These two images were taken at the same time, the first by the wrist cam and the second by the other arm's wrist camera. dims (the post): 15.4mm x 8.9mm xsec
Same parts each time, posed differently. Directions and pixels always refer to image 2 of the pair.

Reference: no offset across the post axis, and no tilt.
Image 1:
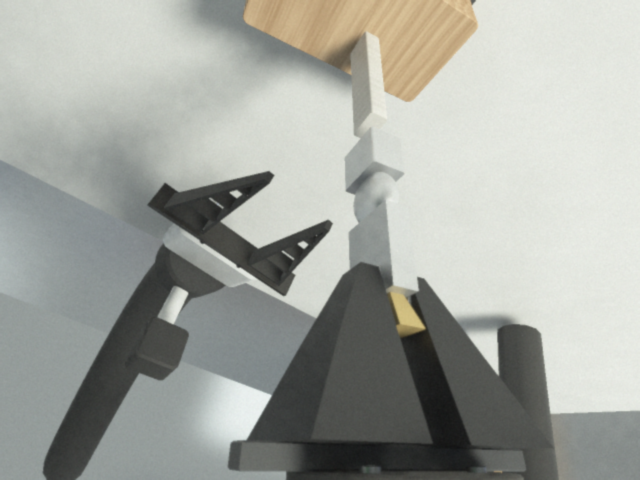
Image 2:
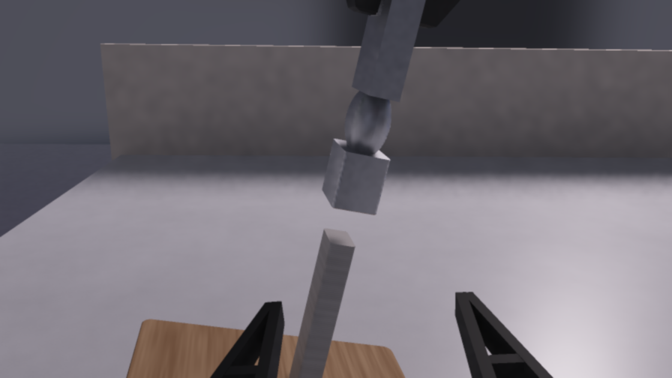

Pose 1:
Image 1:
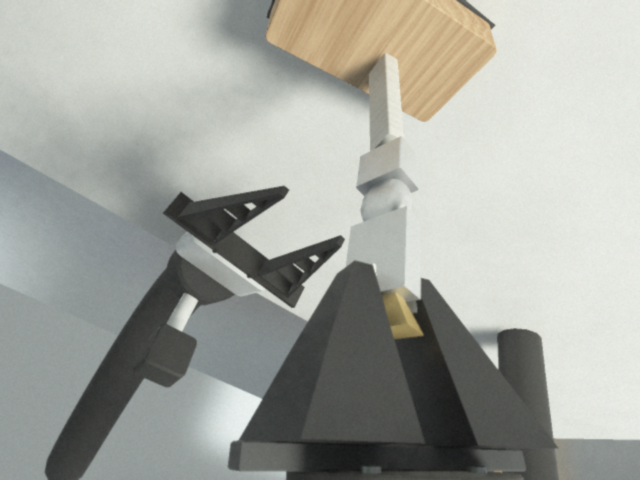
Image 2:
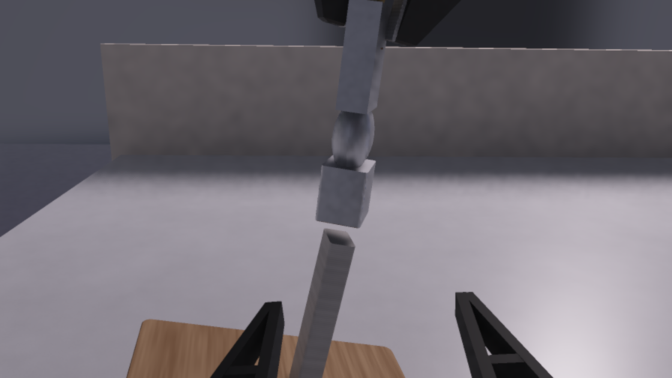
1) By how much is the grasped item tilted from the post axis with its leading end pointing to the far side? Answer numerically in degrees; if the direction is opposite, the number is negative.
1

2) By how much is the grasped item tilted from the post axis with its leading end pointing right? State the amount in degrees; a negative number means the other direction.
6

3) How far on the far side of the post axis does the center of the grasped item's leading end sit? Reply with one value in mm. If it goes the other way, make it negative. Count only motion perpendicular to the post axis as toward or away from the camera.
1.6

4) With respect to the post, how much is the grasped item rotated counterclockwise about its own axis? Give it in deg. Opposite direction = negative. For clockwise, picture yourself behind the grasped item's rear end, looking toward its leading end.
-21

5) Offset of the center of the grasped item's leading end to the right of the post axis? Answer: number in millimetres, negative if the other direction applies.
-0.6

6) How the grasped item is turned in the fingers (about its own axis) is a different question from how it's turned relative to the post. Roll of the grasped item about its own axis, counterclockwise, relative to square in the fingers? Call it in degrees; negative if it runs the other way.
-21
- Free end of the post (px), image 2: (339,237)
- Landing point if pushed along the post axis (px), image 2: (338,235)
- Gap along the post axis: 7.3 mm

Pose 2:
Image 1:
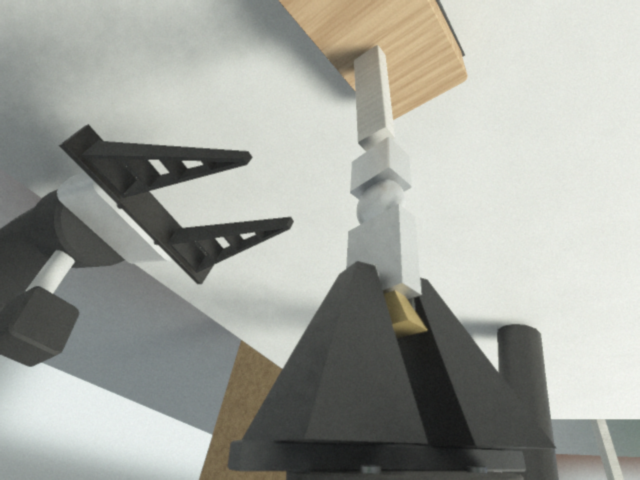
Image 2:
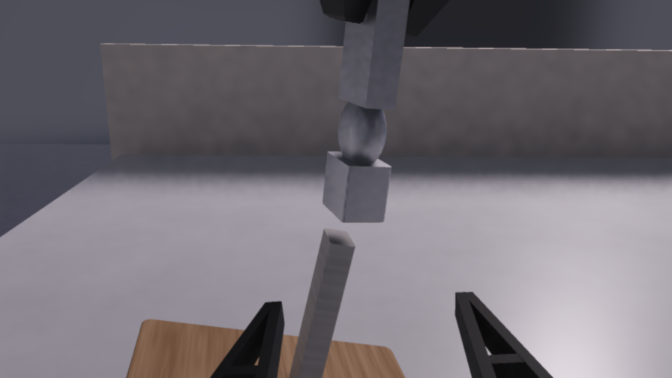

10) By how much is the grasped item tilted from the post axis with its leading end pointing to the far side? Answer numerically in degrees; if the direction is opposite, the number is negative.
2

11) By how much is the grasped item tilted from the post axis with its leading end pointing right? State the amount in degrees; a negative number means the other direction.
7

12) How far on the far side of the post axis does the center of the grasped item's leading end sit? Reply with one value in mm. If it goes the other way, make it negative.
0.5

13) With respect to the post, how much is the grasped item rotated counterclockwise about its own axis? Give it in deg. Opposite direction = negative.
9

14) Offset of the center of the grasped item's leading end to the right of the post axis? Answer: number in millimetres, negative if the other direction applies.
2.3

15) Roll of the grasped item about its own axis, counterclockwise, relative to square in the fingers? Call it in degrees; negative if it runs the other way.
-15
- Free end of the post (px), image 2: (339,237)
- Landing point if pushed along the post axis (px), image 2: (345,238)
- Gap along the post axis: 9.5 mm

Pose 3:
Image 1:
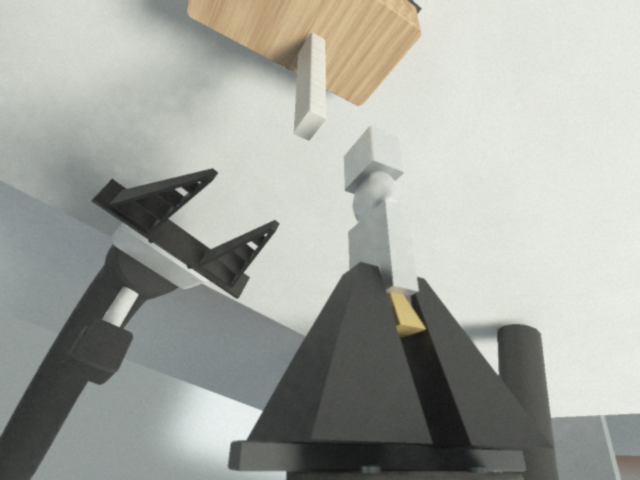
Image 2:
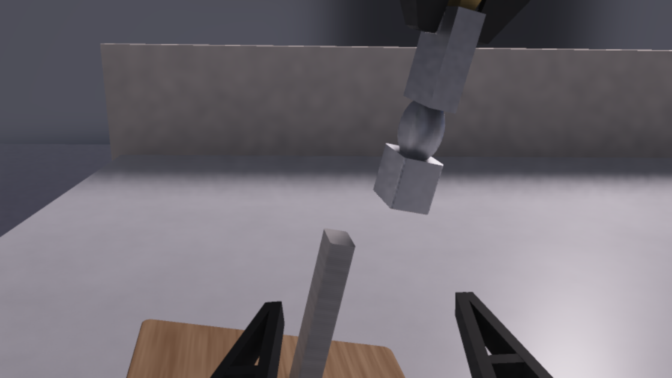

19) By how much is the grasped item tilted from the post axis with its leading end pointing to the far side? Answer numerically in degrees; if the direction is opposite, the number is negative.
1

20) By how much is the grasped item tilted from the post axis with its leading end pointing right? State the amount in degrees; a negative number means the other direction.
-1

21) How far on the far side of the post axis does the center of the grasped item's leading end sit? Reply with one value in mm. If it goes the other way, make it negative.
20.1

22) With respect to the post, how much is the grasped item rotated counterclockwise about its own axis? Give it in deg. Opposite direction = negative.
4

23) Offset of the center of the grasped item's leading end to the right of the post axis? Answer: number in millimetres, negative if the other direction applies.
17.8

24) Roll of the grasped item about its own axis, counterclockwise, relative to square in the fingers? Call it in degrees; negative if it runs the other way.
0
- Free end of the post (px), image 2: (339,237)
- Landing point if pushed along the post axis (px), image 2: (391,233)
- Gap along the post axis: 12.7 mm

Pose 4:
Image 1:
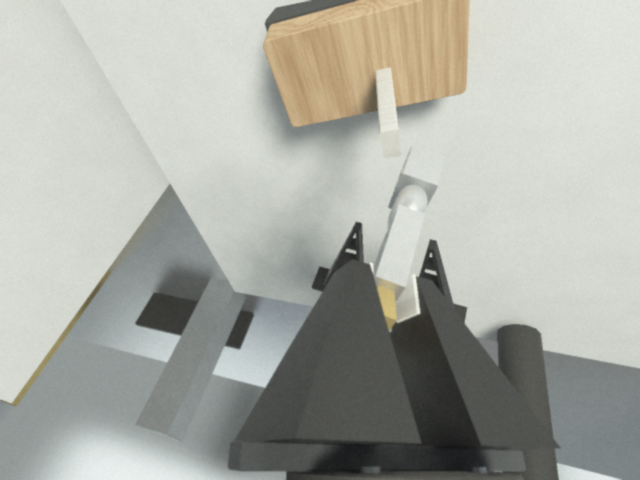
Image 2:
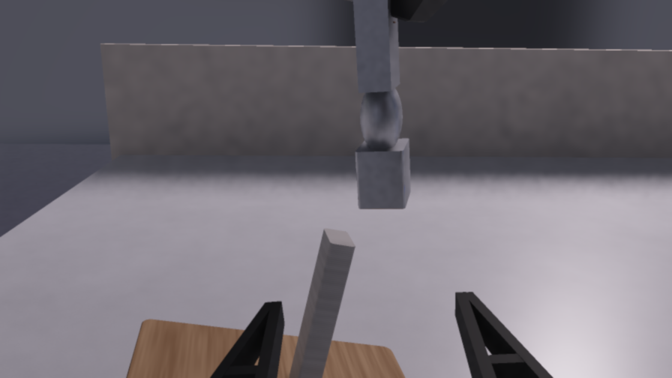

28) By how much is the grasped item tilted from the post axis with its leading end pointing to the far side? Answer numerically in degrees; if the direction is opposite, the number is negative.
3

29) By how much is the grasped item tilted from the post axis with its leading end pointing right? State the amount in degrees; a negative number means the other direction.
17

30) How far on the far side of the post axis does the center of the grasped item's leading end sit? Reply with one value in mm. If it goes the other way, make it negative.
0.0

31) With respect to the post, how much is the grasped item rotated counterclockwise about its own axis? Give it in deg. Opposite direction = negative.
-22

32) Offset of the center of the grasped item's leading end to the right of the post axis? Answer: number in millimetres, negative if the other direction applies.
12.2

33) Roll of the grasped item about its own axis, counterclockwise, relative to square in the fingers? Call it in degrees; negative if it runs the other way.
22
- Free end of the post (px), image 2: (339,237)
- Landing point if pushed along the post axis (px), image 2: (373,246)
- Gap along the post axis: 16.8 mm

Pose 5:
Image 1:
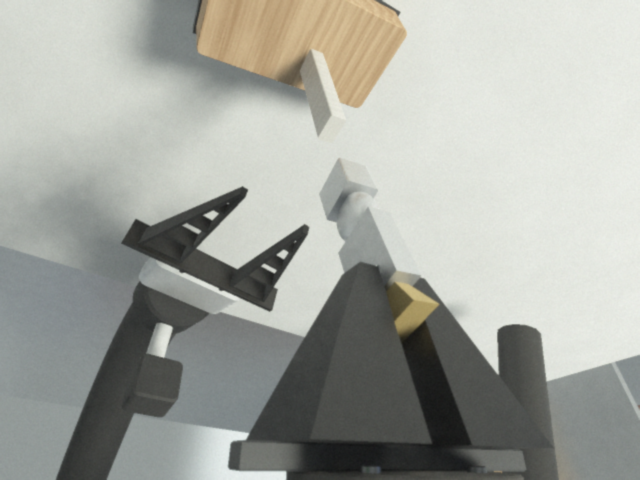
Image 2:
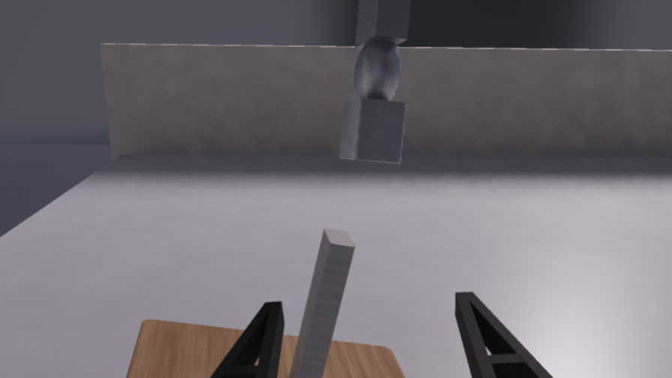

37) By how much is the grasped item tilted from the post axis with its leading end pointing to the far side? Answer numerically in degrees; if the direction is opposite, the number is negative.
-9

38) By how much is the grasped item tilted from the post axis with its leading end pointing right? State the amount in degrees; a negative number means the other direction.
9

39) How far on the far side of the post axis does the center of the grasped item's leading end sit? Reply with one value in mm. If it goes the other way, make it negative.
-4.8

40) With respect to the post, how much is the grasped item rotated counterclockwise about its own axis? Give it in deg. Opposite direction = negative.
0

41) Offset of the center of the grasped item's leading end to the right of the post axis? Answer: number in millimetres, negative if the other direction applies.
3.4

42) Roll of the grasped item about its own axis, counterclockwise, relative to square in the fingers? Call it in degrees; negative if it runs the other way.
2
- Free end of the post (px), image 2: (339,237)
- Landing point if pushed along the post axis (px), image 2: (347,243)
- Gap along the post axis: 29.2 mm
